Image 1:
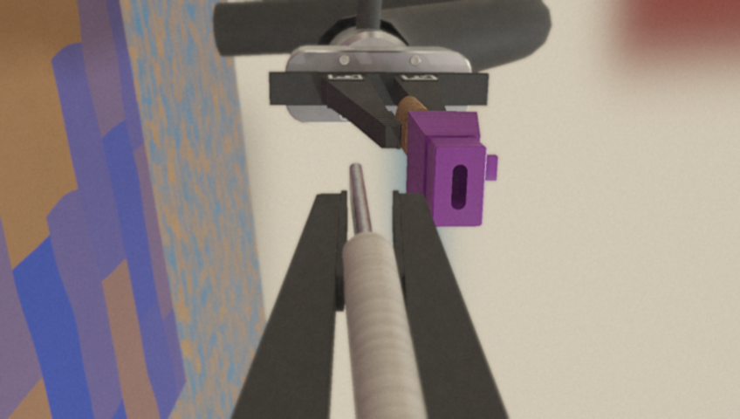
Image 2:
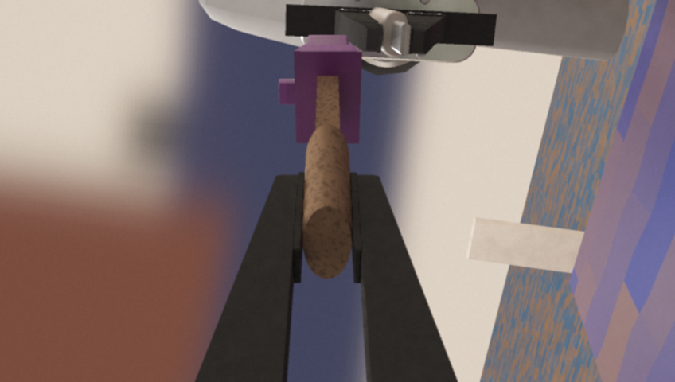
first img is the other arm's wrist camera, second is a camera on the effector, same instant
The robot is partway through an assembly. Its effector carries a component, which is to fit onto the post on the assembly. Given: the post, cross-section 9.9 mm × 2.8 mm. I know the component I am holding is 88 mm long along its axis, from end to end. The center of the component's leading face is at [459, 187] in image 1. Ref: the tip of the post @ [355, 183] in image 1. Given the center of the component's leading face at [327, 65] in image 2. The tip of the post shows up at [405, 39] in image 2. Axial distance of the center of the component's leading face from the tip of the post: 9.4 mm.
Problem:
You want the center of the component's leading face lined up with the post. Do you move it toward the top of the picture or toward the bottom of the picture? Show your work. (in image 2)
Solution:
Leading end at [327, 65], post at [405, 39]
Gap along the axis ≈ 9.4 mm
Pushed straight on, it lands at [327, 62]
Its miss has a component of 22.1 px toward the bottom of the picture
Scale that way ≈ 3.24 px/mm
Offset = 22.1 / 3.24 = 6.8 mm
=> up
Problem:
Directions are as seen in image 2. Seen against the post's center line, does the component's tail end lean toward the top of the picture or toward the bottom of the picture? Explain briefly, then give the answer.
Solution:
Leading end at [327, 65]
50 mm back along its center line: [327, 145]
If it were straight, that would be at [330, 87]
The difference has a component of 59.4 px toward the bottom of the picture
At about 4.25 px/mm, that's 59.4 / 4.25 = 14.0 mm
Its tail end leans asin(14.0 / 50) = 16° that way, so its leading end points toward the top of the picture
=> down
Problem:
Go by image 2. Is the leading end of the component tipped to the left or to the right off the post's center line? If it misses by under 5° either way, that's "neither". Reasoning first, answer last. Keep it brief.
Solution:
Leading end at [327, 65]
50 mm back along its center line: [327, 145]
If it were straight, that would be at [330, 87]
The difference has a component of 3.3 px to the left
At about 4.29 px/mm, that's 3.3 / 4.29 = 0.8 mm
Its tail end leans asin(0.8 / 50) = 1° that way, so its leading end points to the right
=> neither
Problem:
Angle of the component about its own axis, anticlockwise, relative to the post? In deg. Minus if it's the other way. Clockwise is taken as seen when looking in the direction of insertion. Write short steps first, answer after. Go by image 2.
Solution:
Across its leading end, its midline runs from [308, 65] to [347, 65]
Matched to the post, that would run from [308, 64] to [347, 65]
So it's rolled about 2° anticlockwise
=> 2
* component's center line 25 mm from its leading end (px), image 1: [439, 162]
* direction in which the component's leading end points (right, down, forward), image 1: [0.08, 0.29, -0.95]
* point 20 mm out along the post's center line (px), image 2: [414, 44]
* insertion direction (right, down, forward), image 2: [-0.03, -0.29, 0.96]
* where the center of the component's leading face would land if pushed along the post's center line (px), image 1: [467, 209]
